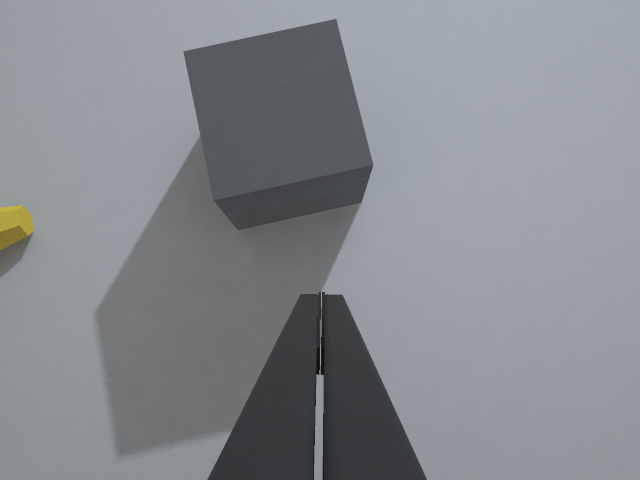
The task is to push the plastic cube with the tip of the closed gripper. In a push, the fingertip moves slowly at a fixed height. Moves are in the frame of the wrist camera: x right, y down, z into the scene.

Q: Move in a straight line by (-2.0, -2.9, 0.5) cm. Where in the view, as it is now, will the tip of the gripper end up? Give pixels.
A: (245, 187)

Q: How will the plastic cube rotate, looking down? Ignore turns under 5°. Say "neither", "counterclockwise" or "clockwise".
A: clockwise

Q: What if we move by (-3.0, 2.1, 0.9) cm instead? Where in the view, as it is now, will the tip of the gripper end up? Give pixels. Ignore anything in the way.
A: (208, 380)

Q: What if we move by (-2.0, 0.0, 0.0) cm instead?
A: (239, 304)
